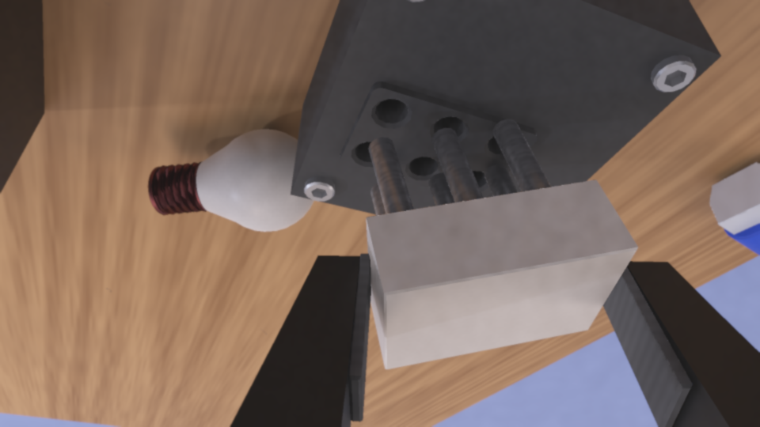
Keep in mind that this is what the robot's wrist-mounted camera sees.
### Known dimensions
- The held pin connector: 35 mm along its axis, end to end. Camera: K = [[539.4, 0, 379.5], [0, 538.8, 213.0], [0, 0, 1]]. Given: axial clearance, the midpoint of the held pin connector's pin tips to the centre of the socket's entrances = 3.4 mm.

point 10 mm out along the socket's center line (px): (438, 189)

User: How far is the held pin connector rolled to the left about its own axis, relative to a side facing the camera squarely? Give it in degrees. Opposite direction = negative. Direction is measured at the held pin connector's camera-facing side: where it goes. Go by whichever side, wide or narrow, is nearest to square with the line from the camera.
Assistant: -19
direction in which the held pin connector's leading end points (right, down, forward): [-0.20, -0.76, 0.62]
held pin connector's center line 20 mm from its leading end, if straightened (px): (448, 245)
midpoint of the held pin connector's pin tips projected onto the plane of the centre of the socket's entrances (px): (440, 147)
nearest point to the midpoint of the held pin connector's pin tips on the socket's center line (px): (436, 163)
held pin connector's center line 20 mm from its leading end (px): (472, 240)
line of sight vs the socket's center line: 47°

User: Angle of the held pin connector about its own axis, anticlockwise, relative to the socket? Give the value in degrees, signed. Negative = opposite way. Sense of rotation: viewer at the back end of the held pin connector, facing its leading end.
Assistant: 21

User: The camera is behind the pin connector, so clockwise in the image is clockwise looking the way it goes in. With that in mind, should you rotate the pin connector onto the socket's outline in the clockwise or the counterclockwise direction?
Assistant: Rotate it in the clockwise direction.

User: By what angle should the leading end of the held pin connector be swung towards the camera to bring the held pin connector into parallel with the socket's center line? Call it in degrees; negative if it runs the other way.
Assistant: 1

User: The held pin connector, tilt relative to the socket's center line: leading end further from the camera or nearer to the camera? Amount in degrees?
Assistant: 1° further
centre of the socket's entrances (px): (435, 150)

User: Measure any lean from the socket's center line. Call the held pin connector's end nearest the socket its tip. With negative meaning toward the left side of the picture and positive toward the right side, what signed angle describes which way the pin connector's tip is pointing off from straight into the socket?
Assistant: -12°
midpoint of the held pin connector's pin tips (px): (441, 160)

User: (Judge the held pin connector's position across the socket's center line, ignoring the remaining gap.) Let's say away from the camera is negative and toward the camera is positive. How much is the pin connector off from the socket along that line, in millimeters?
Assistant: +1 mm
